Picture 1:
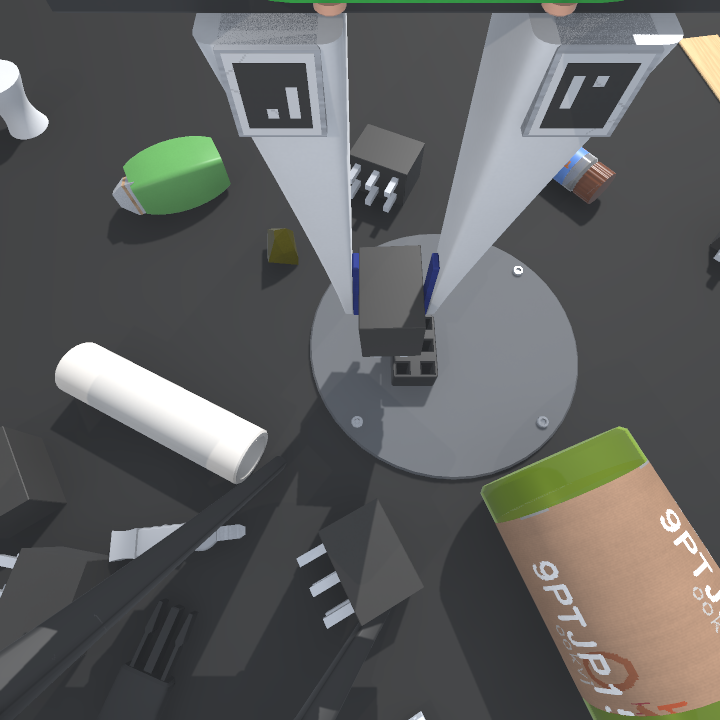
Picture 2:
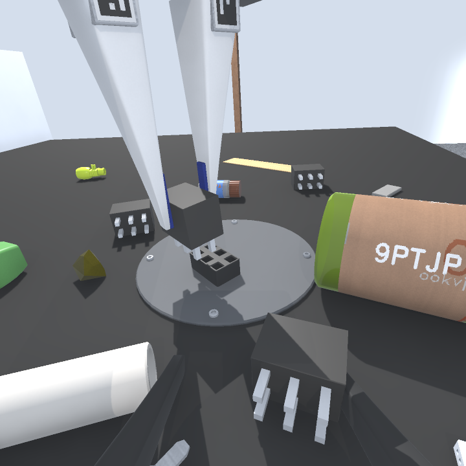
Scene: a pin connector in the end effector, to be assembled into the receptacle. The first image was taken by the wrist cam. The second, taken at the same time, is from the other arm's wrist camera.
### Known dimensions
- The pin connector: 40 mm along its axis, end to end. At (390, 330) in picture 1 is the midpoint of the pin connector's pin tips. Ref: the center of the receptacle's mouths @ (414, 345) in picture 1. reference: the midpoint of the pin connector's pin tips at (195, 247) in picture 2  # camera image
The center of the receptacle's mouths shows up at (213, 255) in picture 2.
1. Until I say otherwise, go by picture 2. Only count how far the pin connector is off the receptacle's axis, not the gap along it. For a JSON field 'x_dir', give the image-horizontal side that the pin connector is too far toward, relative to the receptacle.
left
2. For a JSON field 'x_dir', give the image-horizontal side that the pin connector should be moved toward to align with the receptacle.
right
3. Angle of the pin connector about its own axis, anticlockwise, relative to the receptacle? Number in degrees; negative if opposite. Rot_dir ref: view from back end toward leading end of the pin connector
0
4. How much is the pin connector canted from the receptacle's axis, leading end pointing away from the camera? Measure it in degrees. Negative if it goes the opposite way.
2
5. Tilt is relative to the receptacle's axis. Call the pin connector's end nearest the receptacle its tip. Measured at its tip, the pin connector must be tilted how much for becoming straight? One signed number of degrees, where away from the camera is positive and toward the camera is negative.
-2°
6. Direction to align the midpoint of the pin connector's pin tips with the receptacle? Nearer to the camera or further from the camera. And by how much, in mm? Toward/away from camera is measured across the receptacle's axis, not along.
4.1 mm further
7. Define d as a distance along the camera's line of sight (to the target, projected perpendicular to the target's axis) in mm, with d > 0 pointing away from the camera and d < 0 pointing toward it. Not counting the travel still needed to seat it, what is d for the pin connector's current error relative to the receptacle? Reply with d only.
-4.1
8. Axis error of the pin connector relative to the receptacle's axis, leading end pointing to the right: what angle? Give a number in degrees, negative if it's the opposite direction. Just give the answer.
3
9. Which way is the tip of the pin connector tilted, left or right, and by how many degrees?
Right, 3 degrees
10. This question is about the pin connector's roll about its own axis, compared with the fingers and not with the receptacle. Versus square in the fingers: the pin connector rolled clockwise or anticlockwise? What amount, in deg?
0°
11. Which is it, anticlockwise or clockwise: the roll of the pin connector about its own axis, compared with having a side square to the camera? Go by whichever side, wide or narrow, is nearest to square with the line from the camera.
Anticlockwise
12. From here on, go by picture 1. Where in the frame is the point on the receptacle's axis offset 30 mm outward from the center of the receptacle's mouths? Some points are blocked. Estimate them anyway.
(422, 316)
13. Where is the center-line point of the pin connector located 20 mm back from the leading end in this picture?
(390, 309)
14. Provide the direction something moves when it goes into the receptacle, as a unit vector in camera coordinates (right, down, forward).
[0.00, 0.38, 0.93]
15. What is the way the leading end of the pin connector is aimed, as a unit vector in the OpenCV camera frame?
[0.06, 0.37, 0.93]
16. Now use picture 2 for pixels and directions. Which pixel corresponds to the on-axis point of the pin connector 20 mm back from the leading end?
(189, 222)
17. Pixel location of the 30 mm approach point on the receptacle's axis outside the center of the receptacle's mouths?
(209, 218)
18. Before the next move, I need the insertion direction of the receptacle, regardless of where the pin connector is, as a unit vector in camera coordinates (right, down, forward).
[0.06, 0.88, 0.47]
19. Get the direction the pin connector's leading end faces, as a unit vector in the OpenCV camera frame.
[0.10, 0.86, 0.51]
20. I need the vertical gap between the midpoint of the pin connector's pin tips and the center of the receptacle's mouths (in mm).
11.2
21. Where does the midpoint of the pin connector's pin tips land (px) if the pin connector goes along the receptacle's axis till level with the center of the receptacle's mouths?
(197, 261)
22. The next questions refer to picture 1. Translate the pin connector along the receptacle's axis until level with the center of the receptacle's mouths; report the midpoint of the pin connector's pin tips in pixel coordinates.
(388, 340)
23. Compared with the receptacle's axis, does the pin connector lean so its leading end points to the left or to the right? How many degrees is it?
3° right
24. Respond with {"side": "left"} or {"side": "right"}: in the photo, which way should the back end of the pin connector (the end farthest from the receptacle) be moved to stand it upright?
{"side": "right"}
